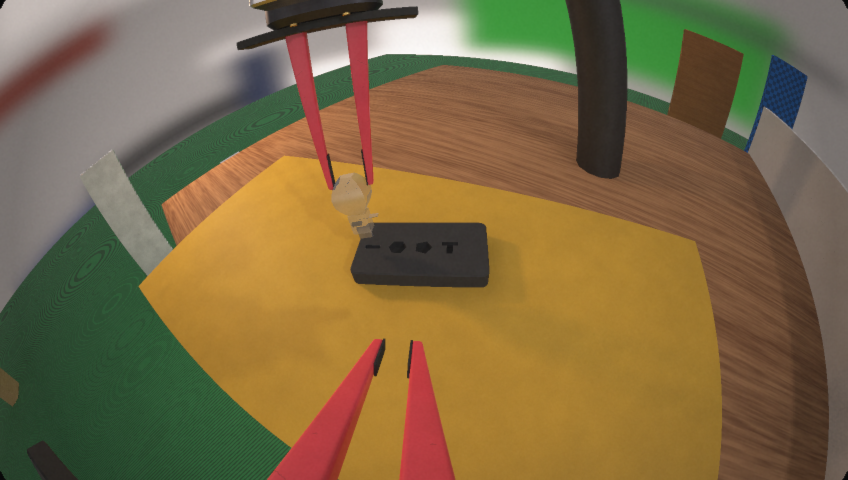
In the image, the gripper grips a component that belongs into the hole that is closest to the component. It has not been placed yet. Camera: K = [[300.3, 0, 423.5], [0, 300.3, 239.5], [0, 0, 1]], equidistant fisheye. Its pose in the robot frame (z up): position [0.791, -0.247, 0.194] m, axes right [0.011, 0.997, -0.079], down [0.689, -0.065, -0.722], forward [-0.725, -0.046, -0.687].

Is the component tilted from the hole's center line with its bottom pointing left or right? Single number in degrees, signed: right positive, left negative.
3
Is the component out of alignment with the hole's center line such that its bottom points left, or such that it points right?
Right
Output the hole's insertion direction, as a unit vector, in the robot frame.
[0.00, 0.00, -1.00]
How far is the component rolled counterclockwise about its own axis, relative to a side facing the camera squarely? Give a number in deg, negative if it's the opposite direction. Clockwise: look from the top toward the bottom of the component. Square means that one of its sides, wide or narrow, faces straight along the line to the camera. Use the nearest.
-24
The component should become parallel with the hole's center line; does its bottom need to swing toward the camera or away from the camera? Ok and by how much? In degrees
Away, 12°
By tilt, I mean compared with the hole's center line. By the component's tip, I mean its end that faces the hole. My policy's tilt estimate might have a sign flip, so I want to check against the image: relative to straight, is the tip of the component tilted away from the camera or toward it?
The tip is tilted toward the camera.
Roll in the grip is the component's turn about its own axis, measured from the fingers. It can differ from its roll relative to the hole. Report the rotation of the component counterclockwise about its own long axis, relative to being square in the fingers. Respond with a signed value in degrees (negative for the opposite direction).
-10
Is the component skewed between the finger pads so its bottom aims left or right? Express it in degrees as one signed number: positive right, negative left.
7
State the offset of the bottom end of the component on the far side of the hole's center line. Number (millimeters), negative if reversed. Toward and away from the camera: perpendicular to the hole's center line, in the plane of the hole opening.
1.1
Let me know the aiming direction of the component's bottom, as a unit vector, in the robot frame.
[0.17, 0.12, -0.98]
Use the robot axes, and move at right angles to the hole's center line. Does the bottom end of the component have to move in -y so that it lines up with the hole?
No
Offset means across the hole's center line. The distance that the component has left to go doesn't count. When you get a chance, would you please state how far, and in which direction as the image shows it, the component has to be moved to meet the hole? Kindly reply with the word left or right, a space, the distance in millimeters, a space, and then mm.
right 2.8 mm
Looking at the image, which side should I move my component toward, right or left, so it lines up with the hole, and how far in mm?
Right, 2.8 mm
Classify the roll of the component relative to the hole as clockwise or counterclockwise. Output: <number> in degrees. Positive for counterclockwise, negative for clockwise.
3
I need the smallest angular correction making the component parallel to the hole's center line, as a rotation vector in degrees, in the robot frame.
[-7, 10, 0]
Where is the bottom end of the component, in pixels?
[366, 237]
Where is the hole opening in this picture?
[372, 246]
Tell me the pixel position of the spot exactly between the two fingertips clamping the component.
[351, 186]
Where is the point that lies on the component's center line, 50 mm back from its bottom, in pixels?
[348, 184]
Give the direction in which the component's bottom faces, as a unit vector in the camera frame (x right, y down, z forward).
[0.20, 0.82, 0.54]
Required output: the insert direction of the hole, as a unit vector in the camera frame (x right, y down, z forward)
[0.08, 0.72, 0.69]
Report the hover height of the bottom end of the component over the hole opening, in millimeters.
11.5 mm
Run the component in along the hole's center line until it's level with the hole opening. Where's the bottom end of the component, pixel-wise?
[369, 246]
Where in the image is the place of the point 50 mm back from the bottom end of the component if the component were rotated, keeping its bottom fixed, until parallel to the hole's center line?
[353, 188]
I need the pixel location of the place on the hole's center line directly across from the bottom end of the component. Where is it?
[370, 237]
